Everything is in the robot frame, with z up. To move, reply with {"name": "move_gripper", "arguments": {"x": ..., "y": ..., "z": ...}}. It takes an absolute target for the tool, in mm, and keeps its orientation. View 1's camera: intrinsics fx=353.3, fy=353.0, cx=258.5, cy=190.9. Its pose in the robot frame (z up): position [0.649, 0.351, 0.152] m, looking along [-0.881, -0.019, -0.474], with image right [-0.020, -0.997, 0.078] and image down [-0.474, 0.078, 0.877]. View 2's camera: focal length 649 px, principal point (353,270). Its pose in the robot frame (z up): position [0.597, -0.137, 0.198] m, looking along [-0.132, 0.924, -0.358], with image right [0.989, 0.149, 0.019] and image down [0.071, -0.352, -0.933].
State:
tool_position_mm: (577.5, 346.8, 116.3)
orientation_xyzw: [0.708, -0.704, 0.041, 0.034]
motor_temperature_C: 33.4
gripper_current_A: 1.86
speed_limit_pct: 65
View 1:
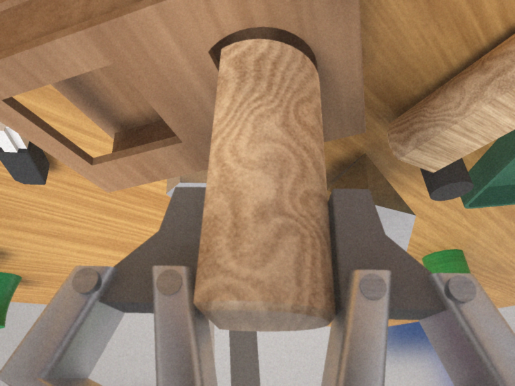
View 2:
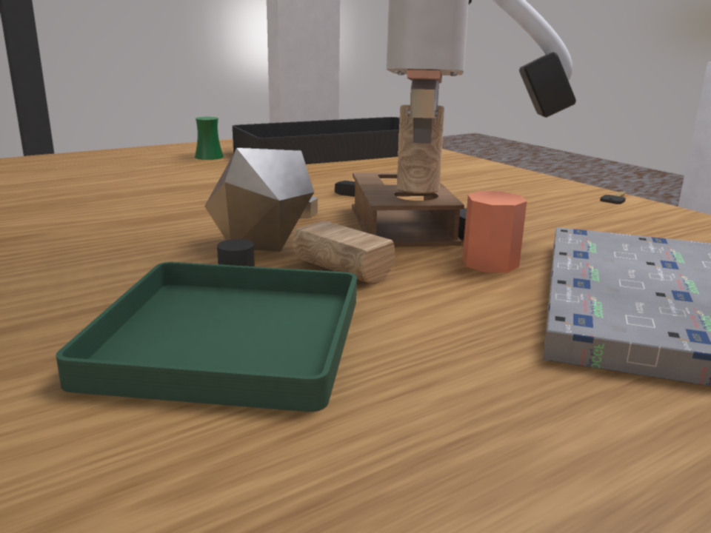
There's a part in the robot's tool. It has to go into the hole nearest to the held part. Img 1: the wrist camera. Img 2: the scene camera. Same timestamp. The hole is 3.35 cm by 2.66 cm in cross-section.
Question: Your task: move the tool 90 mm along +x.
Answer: {"name": "move_gripper", "arguments": {"x": 667.5, "y": 346.8, "z": 116.3}}
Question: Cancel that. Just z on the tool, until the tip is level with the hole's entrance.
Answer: {"name": "move_gripper", "arguments": {"x": 577.5, "y": 346.8, "z": 112.7}}
